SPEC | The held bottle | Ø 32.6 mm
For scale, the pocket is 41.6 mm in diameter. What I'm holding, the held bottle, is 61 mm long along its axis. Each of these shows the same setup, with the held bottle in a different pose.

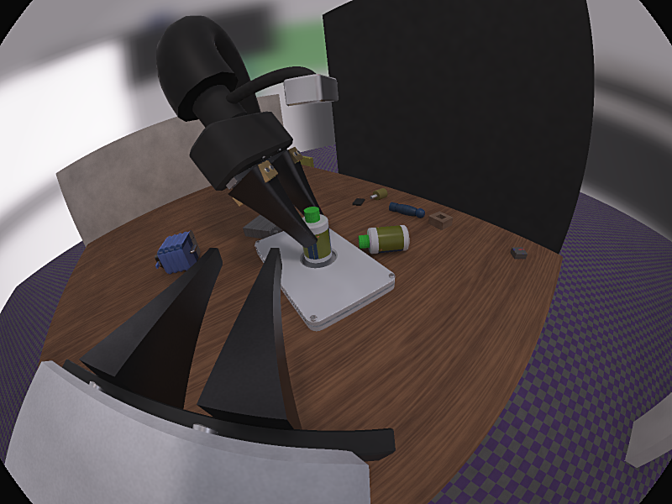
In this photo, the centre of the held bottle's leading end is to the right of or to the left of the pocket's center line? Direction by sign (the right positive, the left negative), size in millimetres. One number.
0.0
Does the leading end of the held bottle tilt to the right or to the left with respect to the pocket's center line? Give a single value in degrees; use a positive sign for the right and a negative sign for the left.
0
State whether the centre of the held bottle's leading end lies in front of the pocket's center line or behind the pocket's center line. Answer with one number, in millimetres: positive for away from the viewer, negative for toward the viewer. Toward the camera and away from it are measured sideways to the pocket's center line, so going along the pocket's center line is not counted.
0.0

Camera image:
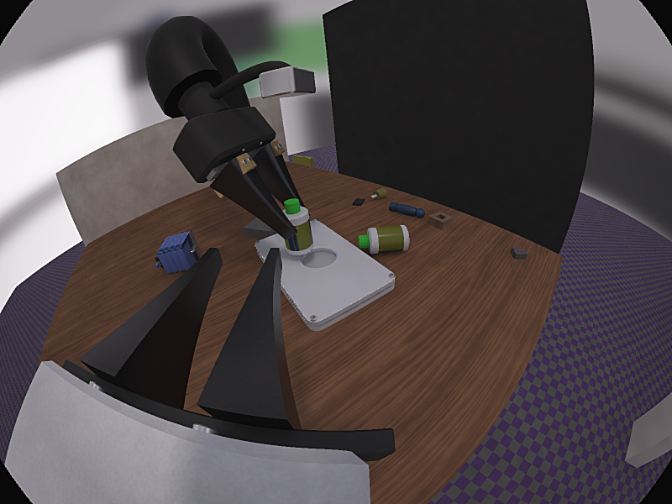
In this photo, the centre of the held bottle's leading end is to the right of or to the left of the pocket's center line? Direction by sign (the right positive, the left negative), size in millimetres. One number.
-19.6
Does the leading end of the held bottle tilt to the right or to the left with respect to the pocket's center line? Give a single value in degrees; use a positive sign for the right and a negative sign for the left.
0
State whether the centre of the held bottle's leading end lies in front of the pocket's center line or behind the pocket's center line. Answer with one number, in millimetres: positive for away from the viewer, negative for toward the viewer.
+7.7

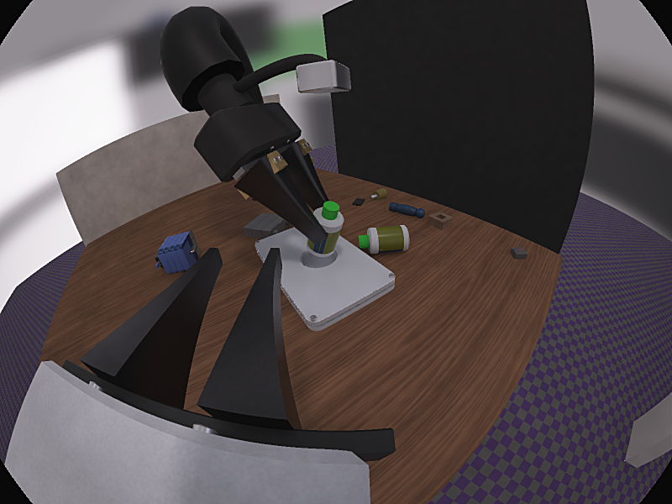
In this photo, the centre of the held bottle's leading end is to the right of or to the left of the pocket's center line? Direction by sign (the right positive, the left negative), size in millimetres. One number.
+3.4
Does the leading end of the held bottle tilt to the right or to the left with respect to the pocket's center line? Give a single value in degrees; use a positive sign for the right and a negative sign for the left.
-16
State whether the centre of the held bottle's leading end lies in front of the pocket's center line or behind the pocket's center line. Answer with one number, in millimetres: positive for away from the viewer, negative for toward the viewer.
-1.3

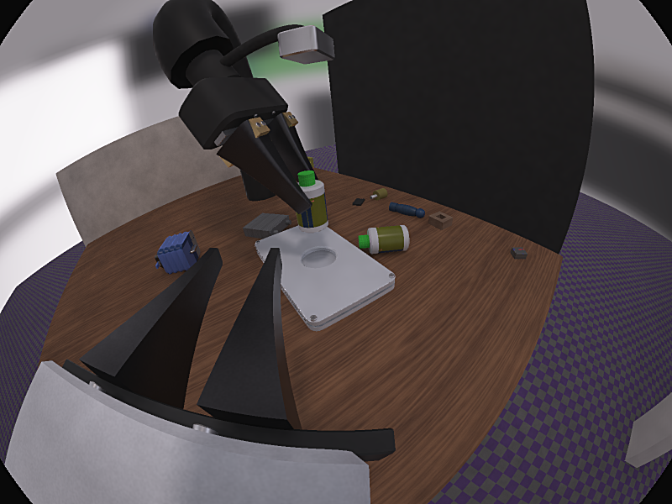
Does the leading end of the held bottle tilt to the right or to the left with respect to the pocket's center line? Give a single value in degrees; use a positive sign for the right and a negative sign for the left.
0
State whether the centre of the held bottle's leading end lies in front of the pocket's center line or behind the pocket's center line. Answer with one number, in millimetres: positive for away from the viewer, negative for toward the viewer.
-3.3

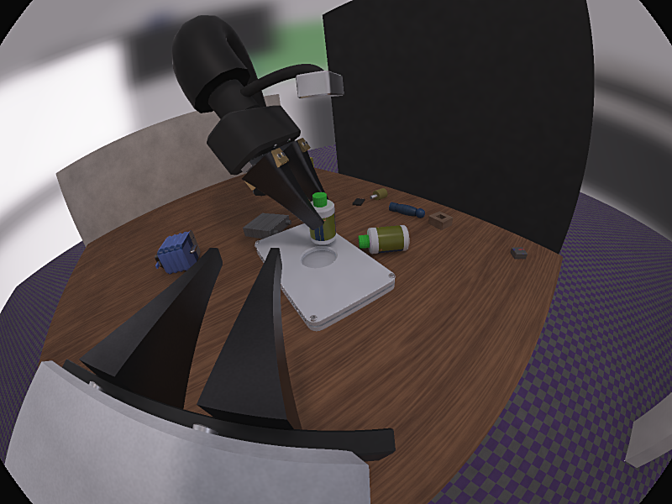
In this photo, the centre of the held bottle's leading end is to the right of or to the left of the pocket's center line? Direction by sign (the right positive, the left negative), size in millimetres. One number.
+9.3
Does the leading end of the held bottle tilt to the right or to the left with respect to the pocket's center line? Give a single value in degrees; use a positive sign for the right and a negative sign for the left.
-2
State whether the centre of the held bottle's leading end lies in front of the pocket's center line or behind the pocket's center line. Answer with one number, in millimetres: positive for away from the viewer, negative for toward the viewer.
+29.2

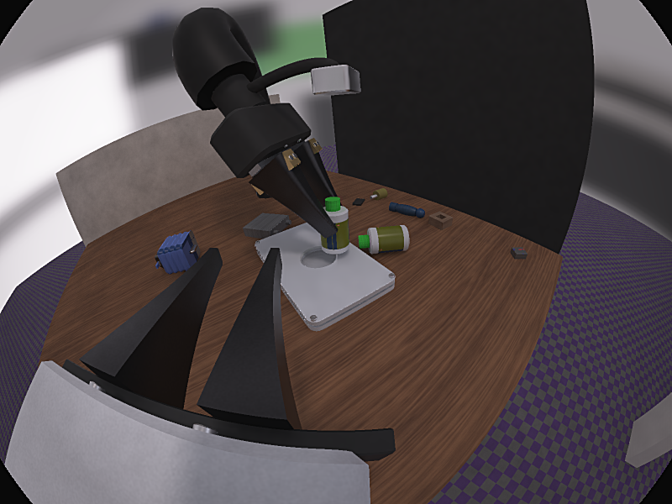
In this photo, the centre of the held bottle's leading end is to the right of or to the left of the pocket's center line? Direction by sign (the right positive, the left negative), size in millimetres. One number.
+21.3
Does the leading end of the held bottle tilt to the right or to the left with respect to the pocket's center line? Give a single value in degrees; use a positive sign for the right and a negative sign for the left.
-2
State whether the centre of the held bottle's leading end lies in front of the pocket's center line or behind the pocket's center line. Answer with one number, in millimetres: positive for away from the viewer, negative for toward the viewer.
+1.1

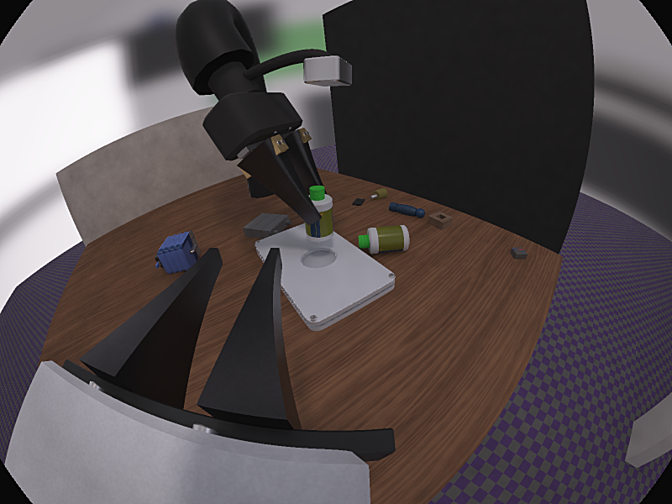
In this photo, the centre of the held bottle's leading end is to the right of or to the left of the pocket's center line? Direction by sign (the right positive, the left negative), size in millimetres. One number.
+5.2
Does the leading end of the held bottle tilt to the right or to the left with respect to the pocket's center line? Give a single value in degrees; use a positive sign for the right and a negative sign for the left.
-4
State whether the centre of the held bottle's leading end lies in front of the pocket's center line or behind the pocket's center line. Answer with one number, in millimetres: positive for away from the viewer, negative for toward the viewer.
+14.7
